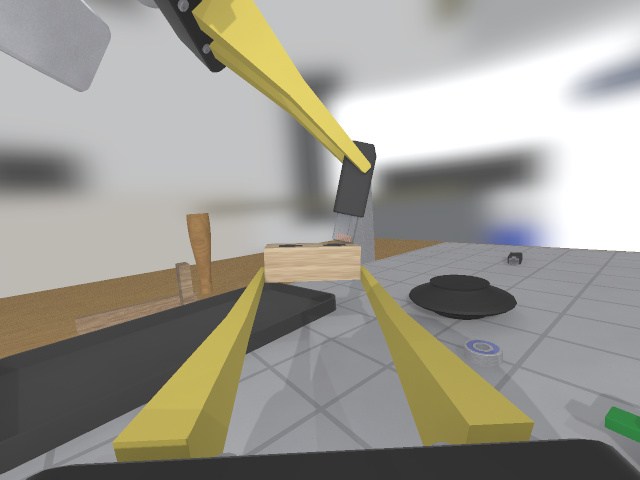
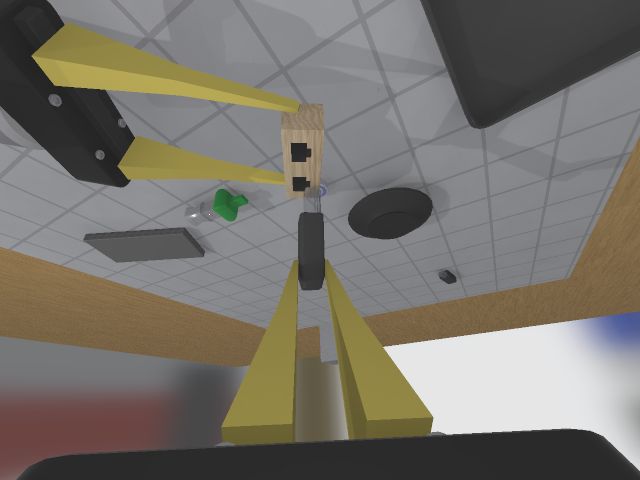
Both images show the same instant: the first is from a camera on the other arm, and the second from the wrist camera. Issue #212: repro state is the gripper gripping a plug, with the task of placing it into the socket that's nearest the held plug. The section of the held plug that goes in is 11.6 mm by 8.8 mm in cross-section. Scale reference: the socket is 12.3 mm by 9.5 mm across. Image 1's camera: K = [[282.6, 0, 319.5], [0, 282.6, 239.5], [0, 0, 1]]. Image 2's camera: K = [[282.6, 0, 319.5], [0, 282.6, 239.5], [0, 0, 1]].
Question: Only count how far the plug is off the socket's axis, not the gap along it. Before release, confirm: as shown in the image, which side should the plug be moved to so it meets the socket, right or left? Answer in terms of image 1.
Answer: Left
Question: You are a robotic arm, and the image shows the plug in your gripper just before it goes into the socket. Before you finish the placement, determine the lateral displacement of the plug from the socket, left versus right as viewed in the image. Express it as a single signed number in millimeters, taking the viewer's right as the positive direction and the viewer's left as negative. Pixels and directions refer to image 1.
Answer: +4 mm
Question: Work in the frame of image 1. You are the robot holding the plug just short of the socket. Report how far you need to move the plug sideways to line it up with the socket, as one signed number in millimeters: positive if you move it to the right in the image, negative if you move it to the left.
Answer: -4 mm
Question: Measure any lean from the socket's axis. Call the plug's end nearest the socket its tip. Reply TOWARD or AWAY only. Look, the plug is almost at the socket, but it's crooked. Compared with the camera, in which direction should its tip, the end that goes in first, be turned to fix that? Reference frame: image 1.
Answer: AWAY
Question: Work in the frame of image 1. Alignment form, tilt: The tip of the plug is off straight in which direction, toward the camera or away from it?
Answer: The tip is off straight by 2° toward the camera.
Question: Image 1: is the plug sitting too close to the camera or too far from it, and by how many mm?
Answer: too far from the camera, 7 mm
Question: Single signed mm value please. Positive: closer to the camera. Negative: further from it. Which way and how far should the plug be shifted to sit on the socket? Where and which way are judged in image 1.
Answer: 7
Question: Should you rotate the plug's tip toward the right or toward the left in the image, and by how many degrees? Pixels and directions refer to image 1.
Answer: Toward the right, 12°
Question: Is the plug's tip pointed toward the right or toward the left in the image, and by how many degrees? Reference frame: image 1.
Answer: Toward the left, 12°
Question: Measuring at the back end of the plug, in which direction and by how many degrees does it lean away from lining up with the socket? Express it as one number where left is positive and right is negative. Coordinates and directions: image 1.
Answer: -12°
